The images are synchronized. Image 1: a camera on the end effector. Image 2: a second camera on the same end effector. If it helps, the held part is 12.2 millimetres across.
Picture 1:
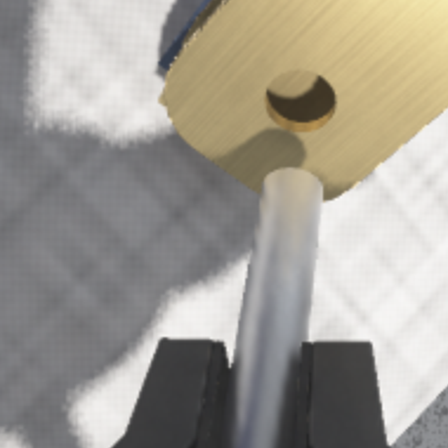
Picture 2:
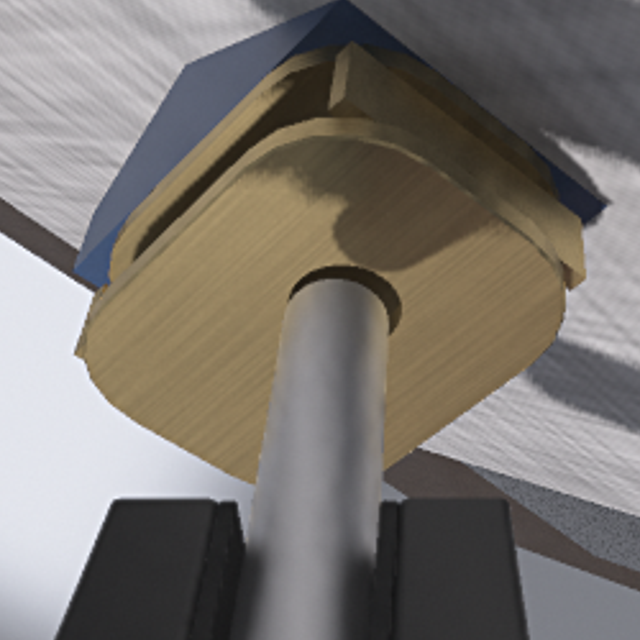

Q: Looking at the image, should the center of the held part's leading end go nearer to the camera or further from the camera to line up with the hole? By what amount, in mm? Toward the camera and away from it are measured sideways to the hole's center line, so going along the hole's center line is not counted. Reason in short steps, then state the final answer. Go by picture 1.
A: Picture 1: tip at [293, 185], hole at [300, 102]
Picture 2: tip at [336, 318], hole at [345, 307]
Let g be the gap along the axis, d the offset away from picture 1's camera, and s the offset to the right in picture 1
s ≈ 0.8 mm
In picture 1 it looks 16.6 mm out along the axis: 0.5 g + 0.87 d = 16.6
In picture 2 it looks 1.4 mm out along the axis: 0.68 g - 0.73 d = 1.4
Solving: g = 13.9 mm, d = 11.1 mm
Answer: 11.1 mm nearer
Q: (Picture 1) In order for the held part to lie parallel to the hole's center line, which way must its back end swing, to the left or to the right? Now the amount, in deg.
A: 1 deg right
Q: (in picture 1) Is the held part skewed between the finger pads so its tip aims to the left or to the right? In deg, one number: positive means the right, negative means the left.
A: 3
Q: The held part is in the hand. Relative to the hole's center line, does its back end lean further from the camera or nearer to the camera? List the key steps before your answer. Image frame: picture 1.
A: If it were straight, the held part would be seen about 37° from end-on
It's seen about 47° from end-on
Its back end leans 47 - 37 = 10° further from the camera, so its tip points nearer to the camera
Answer: further
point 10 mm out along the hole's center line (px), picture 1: [296, 127]
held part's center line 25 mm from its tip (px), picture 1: [279, 288]
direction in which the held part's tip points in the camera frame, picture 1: [0.05, -0.75, 0.66]
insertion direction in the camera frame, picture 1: [0.01, -0.62, 0.78]
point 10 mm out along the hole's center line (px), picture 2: [338, 361]
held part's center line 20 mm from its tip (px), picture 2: [325, 422]
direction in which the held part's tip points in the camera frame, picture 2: [-0.03, -0.51, 0.86]
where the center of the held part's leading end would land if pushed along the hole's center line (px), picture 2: [346, 242]
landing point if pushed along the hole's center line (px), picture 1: [298, 147]
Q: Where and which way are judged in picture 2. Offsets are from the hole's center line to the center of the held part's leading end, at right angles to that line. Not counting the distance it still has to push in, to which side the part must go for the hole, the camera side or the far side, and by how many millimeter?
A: To the far side, 11.2 mm.
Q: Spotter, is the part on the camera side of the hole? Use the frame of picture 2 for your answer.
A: Yes
